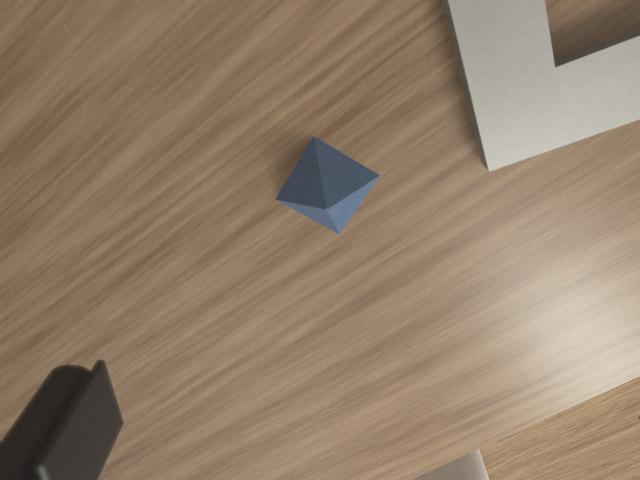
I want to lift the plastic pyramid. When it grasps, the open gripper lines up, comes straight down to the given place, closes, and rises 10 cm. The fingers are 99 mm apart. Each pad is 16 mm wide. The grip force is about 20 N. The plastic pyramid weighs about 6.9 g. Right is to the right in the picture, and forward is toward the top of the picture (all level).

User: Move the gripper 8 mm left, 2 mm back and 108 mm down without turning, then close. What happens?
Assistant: It slips out of the fingers as they lift.

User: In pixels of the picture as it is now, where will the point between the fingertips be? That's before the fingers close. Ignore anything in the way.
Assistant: (329, 183)

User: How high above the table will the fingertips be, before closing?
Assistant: 12 mm

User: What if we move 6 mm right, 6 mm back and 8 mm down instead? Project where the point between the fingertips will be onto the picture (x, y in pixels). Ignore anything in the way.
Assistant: (405, 381)

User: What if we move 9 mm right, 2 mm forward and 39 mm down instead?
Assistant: (400, 270)
